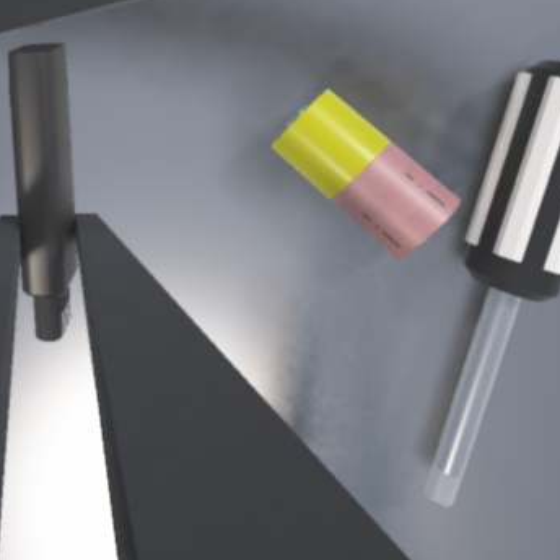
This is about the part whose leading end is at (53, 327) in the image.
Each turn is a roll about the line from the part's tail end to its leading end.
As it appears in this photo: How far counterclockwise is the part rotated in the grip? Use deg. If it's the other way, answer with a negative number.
-14

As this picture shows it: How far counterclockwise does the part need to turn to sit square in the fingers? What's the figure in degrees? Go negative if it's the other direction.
14

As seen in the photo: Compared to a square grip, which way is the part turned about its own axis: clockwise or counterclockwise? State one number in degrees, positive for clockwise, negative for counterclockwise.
14

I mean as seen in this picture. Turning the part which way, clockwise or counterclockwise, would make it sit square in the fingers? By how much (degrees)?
counterclockwise, 14°
